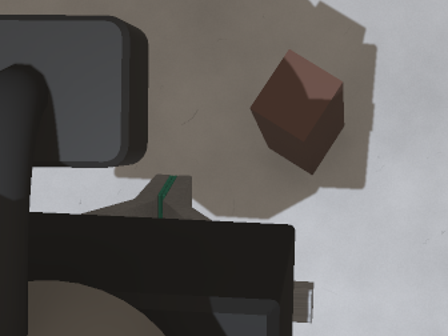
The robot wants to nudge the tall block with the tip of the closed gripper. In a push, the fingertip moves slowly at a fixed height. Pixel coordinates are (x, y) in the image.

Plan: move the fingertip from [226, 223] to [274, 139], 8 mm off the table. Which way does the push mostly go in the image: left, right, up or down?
up

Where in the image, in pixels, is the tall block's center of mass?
[301, 118]

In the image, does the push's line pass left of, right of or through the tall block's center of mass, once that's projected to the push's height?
Left of it

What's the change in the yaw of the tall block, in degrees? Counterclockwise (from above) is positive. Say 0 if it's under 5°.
-25
